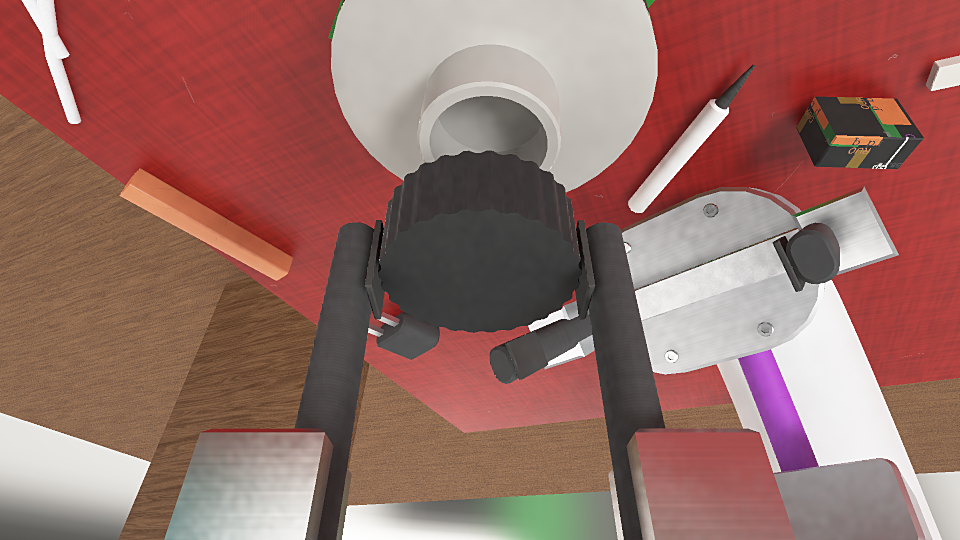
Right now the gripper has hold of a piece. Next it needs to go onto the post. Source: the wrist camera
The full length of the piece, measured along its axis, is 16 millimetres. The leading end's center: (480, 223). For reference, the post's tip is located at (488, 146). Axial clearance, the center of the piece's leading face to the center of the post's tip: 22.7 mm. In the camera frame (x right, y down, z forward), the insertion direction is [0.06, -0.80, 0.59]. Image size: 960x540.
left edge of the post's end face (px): (419, 141)
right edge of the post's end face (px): (557, 151)
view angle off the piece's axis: 47°
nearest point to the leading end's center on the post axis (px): (483, 215)
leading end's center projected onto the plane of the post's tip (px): (485, 155)

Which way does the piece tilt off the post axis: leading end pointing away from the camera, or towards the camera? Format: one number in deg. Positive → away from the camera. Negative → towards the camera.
2

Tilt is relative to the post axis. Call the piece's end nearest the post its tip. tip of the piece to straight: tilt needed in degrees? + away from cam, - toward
-2°

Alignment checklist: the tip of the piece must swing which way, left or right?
right

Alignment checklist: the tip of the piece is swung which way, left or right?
left

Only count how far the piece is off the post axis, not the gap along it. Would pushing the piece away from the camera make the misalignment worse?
Yes
